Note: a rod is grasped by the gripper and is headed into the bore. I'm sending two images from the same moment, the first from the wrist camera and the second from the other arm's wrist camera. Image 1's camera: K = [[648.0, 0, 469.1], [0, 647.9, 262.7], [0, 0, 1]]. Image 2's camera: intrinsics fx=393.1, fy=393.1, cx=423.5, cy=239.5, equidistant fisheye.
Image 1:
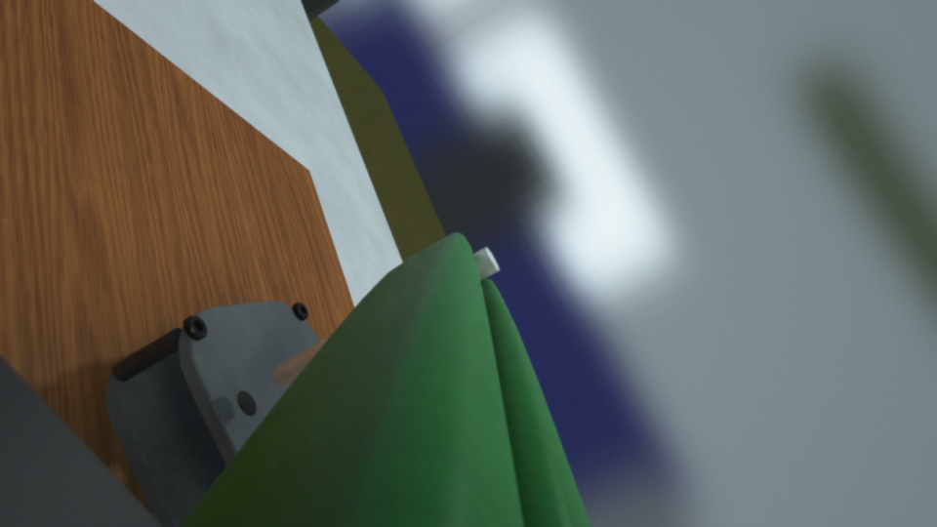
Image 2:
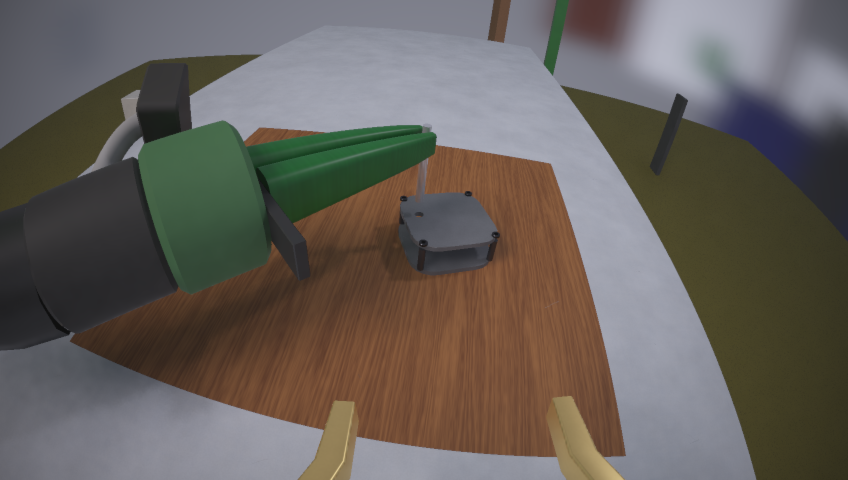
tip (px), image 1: (281, 377)
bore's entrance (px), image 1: (246, 403)
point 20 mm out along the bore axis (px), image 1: (312, 366)
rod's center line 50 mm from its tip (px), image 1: (455, 279)
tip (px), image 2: (419, 200)
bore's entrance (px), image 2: (419, 214)
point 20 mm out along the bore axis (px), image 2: (421, 192)
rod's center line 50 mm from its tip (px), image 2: (426, 139)
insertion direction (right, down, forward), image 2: [-0.10, 0.77, 0.63]
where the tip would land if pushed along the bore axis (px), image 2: (417, 213)
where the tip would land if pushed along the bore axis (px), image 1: (243, 399)

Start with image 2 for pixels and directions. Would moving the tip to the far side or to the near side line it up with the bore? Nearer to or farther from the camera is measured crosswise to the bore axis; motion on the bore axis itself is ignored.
near side

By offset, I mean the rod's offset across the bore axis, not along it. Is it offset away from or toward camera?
Away

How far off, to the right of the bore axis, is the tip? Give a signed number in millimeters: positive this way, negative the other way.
-1.0

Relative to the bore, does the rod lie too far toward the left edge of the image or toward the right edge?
It lies too far toward the left edge.

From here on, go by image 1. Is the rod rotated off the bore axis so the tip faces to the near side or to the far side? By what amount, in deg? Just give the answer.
0°
